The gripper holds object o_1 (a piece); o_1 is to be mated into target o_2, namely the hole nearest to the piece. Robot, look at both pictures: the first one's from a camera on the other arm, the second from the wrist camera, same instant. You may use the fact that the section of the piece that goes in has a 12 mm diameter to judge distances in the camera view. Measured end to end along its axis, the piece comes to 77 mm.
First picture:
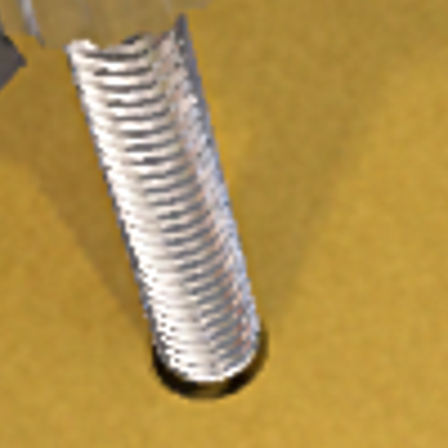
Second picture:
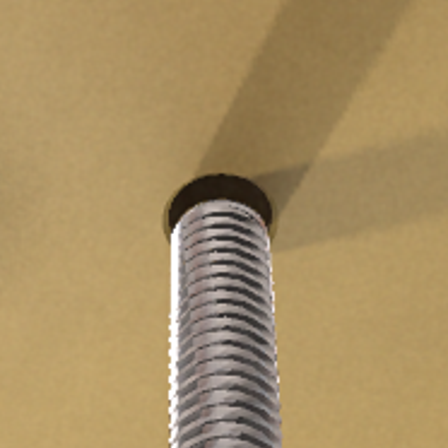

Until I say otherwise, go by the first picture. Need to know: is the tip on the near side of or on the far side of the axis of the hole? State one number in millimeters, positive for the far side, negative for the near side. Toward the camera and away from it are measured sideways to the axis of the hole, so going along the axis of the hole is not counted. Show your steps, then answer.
The first picture: tip at (209,340), hole at (207,348)
The second picture: tip at (220,236), hole at (220,221)
Let g be the gap along the axis, d the offset away from the first picture's camera, and s the offset to the right in the first picture
s ≈ 0.4 mm
In the first picture it looks 0.7 mm out along the axis: 0.56 g + 0.83 d = 0.7
In the second picture it looks 1.8 mm out along the axis: 0.59 g - 0.6 d + 0.54 s = 1.8
Solving: g = 2.1 mm, d = -0.6 mm
So: -0.6
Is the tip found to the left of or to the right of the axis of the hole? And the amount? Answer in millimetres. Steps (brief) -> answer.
Tip at (209,340), hole at (207,348)
Gap along the axis ≈ 2.1 mm
Pushed straight in, it lands at (212,350)
Its miss has a component of 3.9 px right
Scale that way ≈ 8.85 px/mm
Offset = 3.9 / 8.85 = 0.4 mm
So: Right, 0.4 mm
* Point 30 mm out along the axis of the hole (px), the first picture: (163,190)
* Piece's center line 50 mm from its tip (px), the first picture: (131,55)
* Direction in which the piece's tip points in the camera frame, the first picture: [0.00, 0.45, 0.89]
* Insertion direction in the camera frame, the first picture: [0.00, 0.45, 0.89]
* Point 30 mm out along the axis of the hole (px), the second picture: (225,391)
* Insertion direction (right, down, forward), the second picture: [0.01, -0.73, 0.68]
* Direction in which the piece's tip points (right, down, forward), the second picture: [0.01, -0.73, 0.68]
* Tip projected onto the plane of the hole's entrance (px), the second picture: (220,226)
